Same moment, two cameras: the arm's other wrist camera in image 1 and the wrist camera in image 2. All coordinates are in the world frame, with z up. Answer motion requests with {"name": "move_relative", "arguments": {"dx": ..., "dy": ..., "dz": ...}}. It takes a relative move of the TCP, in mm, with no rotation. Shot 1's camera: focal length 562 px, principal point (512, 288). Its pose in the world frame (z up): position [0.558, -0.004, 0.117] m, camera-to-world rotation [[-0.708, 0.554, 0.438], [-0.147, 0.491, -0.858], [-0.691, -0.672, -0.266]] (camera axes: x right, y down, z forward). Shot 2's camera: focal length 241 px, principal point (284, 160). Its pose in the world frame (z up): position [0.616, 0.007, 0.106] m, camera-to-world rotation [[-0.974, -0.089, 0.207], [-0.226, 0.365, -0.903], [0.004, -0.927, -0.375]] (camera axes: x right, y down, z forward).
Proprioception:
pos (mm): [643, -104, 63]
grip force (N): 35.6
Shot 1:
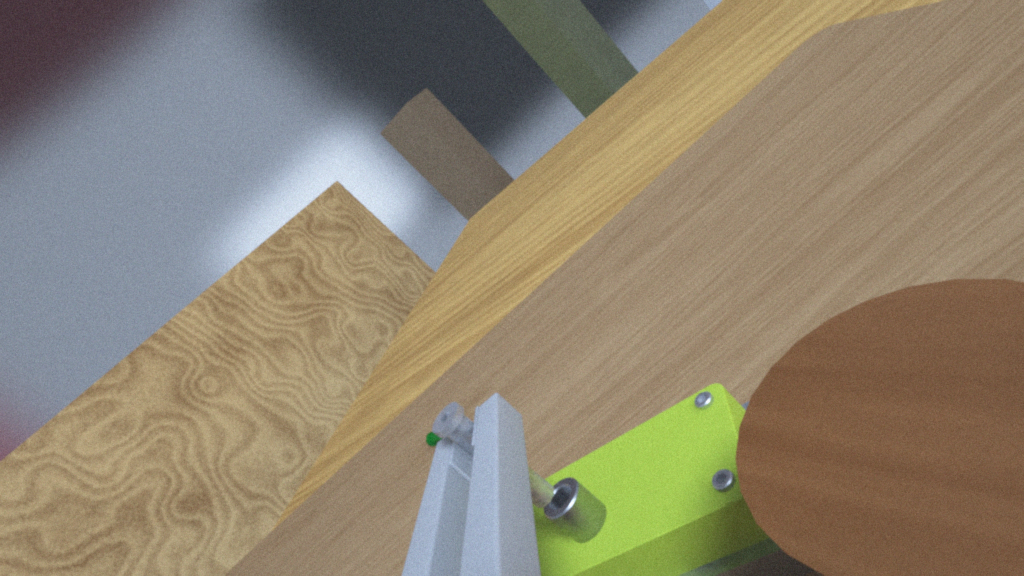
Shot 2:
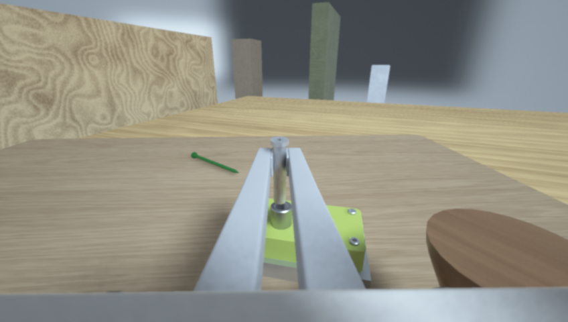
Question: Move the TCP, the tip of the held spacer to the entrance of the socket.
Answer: {"name": "move_relative", "arguments": {"dx": 0, "dy": -4, "dz": -5}}

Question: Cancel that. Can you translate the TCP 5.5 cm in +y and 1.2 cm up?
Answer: {"name": "move_relative", "arguments": {"dx": 0, "dy": 55, "dz": 12}}
